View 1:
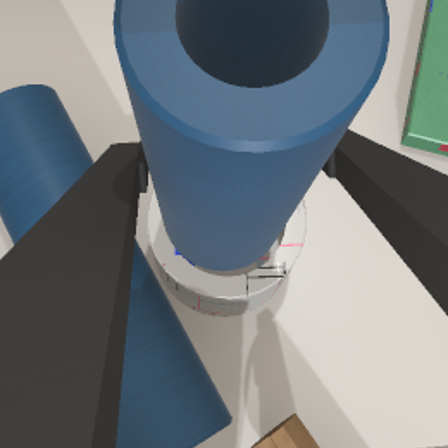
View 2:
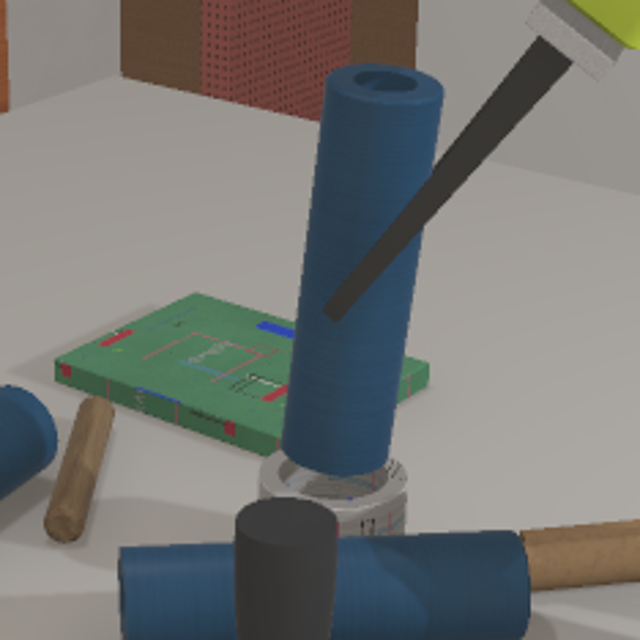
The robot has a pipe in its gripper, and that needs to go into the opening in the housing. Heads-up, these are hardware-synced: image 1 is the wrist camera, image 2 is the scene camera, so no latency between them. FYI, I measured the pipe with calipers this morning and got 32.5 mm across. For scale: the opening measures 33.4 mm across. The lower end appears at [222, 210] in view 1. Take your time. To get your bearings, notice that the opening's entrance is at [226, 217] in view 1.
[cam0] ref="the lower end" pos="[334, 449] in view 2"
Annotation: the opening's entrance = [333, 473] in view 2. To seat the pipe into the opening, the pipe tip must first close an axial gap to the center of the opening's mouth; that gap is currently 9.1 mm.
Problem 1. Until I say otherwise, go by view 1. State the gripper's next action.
Swing the pipe's top 5° away from the camera, pivoting on its lower end. Shift the pipe 1 mm right and 1 mm away from the camera. Then slide it straight in.
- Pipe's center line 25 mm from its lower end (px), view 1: [225, 189]
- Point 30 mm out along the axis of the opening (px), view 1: [231, 183]
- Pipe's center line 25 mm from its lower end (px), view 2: [344, 375]
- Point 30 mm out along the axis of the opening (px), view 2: [336, 384]
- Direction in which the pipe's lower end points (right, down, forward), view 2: [-0.05, 0.88, 0.48]
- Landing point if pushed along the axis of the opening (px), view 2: [333, 476]
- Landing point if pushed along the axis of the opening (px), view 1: [221, 219]
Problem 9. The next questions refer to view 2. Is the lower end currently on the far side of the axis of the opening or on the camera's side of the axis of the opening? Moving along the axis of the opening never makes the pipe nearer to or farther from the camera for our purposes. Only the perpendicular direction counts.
Camera's side
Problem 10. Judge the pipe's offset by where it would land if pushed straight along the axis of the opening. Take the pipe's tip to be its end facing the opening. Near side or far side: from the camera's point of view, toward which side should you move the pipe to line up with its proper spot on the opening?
Far side
